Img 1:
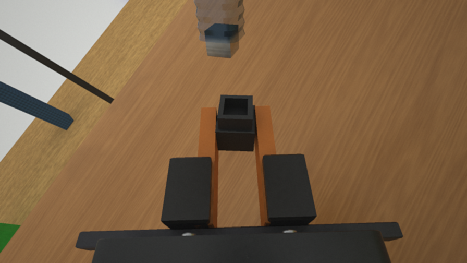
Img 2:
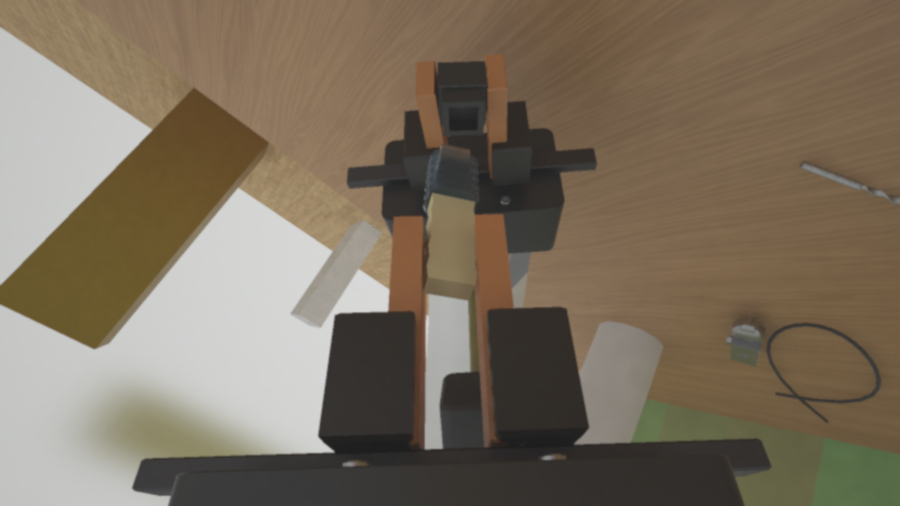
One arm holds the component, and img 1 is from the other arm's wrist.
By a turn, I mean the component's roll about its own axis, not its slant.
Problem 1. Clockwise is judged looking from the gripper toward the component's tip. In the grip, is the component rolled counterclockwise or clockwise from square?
clockwise

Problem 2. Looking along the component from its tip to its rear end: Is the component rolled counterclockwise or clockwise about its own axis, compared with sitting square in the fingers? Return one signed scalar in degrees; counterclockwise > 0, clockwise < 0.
+15

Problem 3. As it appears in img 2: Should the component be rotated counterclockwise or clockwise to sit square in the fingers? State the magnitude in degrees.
counterclockwise, 15°
